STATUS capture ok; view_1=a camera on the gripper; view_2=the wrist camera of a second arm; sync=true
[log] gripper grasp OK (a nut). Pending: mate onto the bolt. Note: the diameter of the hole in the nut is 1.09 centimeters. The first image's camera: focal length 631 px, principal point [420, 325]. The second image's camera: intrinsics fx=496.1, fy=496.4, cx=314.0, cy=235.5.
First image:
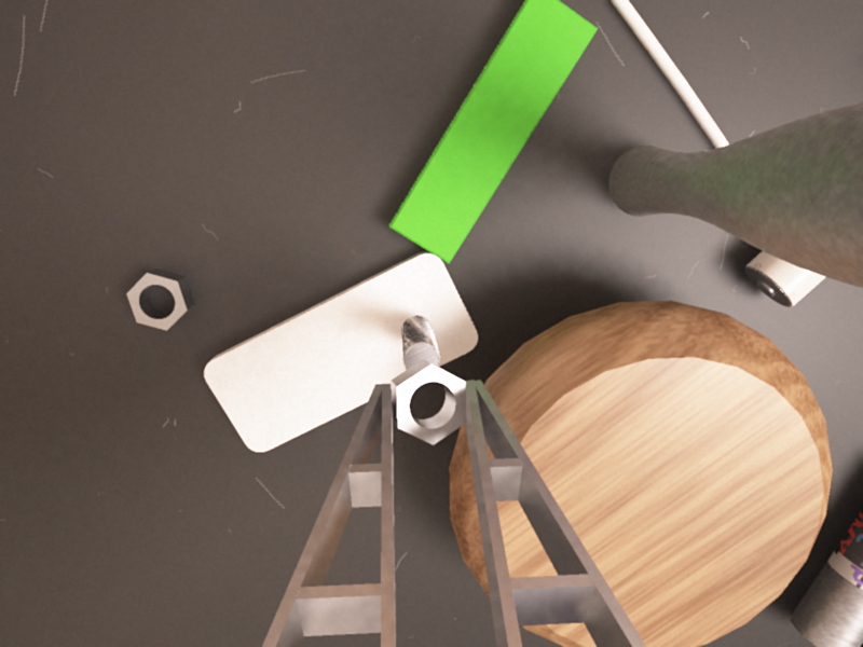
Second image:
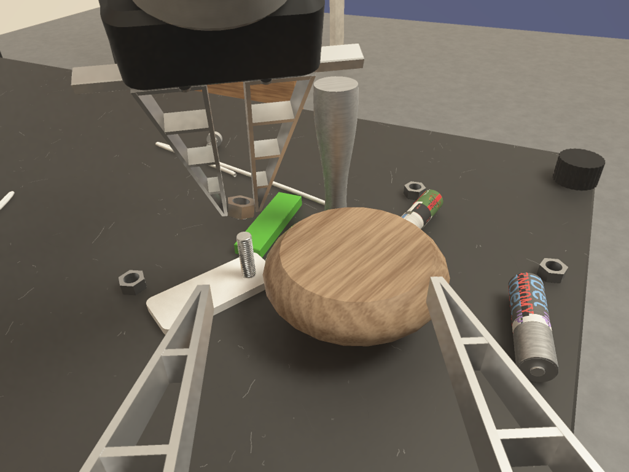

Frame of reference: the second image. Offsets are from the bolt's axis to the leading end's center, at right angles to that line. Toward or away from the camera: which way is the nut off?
Toward the camera

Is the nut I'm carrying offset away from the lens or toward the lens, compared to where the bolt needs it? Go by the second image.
It's offset toward the lens.

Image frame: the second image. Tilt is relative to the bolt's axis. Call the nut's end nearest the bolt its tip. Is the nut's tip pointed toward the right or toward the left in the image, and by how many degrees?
Toward the left, 11°

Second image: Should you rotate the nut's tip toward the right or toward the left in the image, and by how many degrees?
Toward the right, 11°

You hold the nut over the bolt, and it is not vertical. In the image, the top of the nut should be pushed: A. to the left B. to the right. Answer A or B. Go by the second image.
A

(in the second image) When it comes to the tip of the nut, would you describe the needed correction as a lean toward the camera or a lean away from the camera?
Away
